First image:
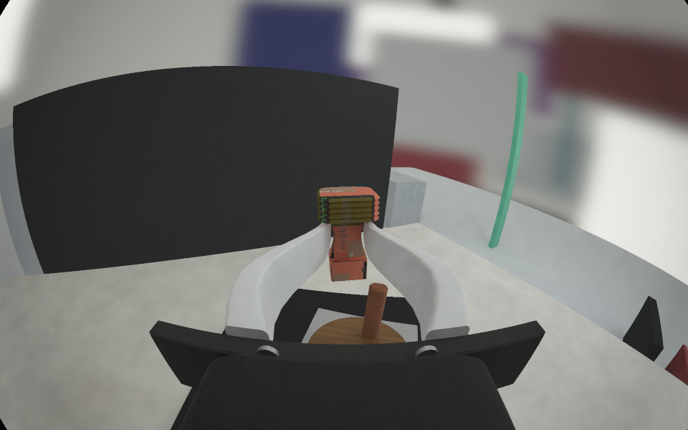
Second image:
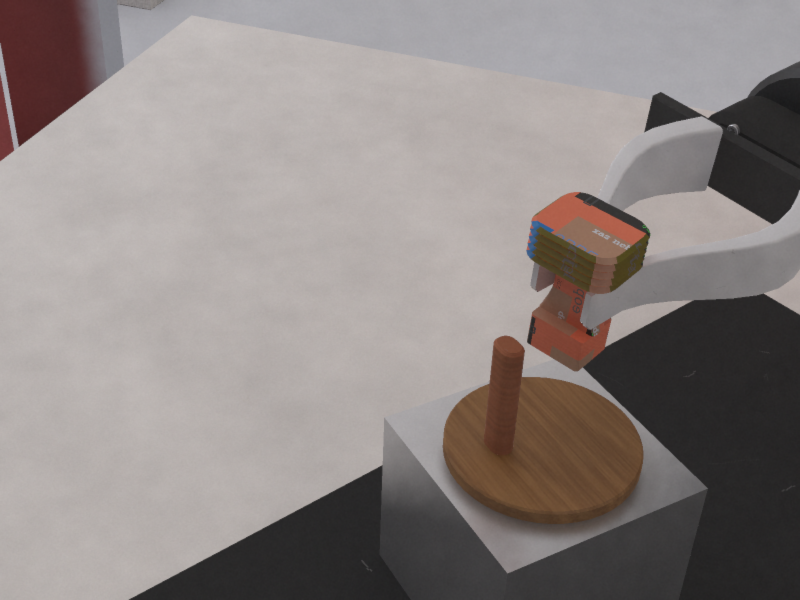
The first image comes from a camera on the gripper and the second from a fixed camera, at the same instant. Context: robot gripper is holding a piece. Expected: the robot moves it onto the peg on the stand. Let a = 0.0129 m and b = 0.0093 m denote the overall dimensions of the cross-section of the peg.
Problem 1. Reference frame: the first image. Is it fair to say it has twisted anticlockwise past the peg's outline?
Yes
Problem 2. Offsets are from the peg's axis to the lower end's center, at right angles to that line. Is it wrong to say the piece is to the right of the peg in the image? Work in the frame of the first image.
Yes
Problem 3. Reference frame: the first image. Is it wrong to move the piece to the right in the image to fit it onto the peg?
No
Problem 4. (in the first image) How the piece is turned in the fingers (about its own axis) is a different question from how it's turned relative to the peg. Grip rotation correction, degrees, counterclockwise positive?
-8°
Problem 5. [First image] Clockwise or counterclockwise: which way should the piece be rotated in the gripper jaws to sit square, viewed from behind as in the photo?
Clockwise
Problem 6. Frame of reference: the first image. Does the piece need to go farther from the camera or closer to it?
Farther from the camera, by 6 mm.
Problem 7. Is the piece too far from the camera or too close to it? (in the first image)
Too close to the camera, by 6 mm.
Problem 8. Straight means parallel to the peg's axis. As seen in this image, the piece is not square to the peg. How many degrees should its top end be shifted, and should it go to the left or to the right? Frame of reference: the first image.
5 degrees, to the right
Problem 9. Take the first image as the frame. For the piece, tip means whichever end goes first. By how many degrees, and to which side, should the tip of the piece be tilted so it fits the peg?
5° to the left
